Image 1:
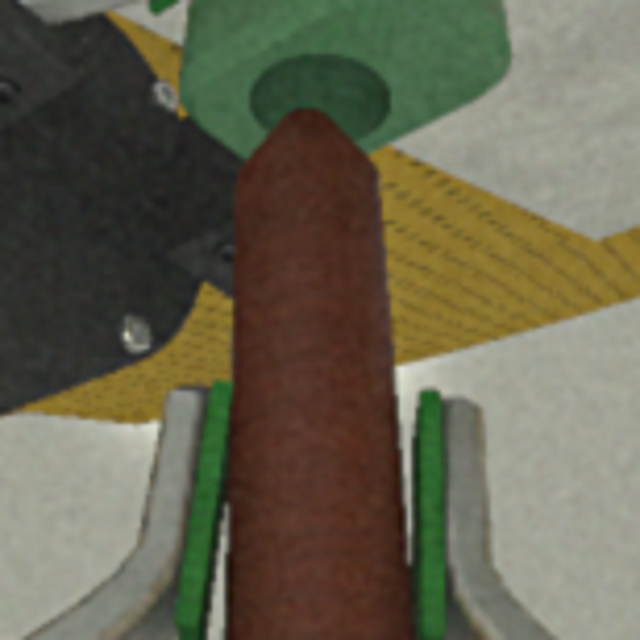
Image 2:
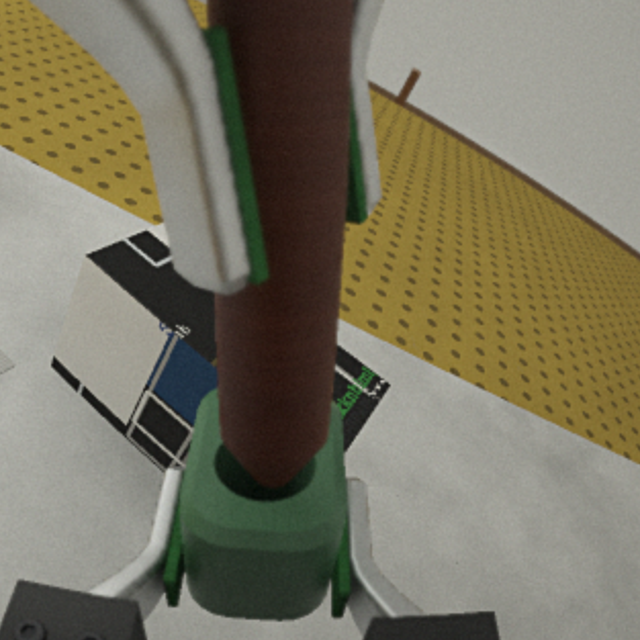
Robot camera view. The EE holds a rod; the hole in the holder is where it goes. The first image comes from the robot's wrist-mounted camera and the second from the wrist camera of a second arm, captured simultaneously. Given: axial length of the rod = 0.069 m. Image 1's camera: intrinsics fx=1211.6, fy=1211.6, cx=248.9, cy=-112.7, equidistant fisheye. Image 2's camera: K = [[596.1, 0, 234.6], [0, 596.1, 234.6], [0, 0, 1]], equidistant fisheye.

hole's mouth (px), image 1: [320, 102]
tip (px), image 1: [306, 124]
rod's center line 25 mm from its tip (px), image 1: [311, 312]
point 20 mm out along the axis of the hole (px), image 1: [317, 257]
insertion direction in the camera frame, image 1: [0.05, -0.62, 0.78]
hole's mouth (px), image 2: [265, 462]
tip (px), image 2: [272, 474]
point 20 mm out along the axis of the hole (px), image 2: [271, 358]
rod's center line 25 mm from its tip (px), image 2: [276, 326]
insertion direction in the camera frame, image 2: [-0.01, 0.89, 0.45]
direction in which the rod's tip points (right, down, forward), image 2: [0.01, 0.93, 0.38]
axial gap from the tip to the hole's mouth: 1 mm
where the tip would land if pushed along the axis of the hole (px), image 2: [272, 477]
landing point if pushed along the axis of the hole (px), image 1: [306, 119]
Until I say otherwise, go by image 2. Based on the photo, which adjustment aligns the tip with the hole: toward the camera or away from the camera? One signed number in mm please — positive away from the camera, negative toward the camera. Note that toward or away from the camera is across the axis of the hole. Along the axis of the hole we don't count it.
3
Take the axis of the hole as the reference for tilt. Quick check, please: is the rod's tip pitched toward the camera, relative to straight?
Yes
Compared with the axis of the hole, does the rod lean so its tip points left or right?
right
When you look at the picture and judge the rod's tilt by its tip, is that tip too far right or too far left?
The tip is too far right.
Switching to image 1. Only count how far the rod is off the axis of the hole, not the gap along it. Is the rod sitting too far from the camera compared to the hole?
Yes
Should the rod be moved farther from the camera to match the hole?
No
